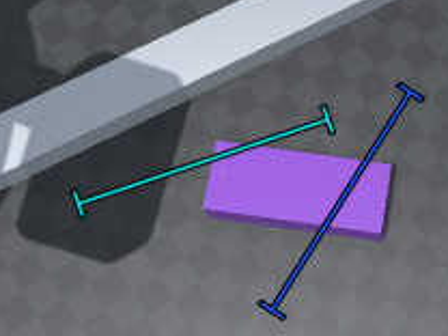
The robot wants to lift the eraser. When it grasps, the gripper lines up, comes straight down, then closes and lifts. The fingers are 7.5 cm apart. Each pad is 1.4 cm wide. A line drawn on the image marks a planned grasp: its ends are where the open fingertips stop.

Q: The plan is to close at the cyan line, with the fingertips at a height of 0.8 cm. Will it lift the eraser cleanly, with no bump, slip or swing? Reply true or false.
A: false
